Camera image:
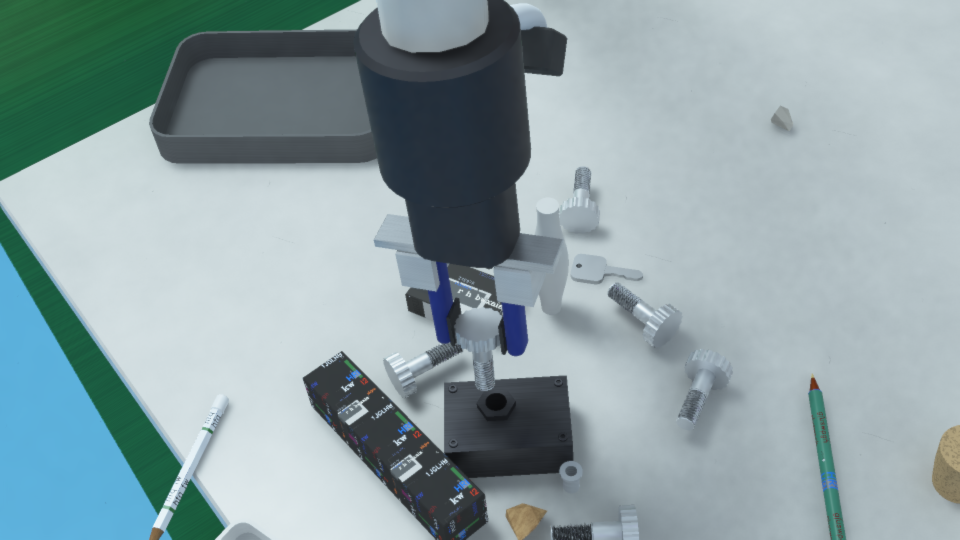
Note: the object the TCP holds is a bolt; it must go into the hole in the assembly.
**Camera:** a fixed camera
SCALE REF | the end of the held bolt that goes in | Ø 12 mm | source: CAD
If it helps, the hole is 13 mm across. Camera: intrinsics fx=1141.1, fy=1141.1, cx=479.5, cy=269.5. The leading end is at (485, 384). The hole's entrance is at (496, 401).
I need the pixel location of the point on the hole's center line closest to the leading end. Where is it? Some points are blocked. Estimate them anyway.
(494, 388)
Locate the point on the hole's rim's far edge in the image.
(495, 392)
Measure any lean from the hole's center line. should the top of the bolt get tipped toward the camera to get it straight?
yes
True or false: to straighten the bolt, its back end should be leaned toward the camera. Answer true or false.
true
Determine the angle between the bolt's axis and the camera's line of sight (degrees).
44.6
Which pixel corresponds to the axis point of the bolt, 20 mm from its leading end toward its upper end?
(482, 360)
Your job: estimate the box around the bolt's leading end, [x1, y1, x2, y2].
[475, 377, 494, 391]
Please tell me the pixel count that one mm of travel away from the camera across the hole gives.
1.4
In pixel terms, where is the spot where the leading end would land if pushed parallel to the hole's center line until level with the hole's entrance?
(486, 397)
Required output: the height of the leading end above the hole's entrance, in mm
13.5
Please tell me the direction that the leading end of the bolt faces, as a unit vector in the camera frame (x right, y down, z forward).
[0.07, 0.77, 0.64]
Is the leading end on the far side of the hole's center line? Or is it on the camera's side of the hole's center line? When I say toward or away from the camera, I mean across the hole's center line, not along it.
far side
